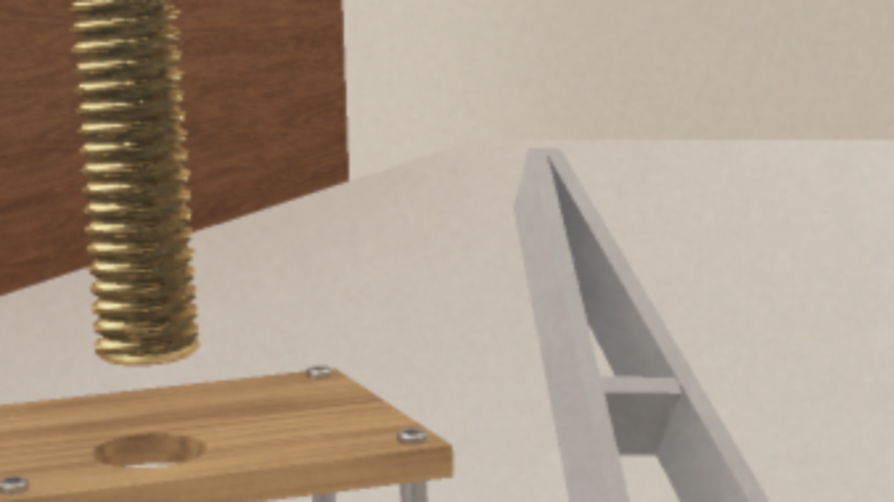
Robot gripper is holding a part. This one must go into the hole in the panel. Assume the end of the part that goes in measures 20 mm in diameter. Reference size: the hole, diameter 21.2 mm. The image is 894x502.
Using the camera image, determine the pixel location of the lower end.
[147, 351]
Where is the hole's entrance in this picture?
[149, 450]
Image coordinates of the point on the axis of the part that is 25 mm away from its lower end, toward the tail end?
[138, 218]
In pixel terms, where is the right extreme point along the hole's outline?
[206, 446]
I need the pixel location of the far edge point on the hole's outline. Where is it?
[148, 433]
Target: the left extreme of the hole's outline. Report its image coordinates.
[91, 453]
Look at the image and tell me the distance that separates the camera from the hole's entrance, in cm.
29.2 cm
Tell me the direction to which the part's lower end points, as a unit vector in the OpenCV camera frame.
[0.07, 0.98, 0.20]
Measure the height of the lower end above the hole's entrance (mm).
18.0
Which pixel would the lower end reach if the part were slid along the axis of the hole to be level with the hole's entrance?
[152, 446]
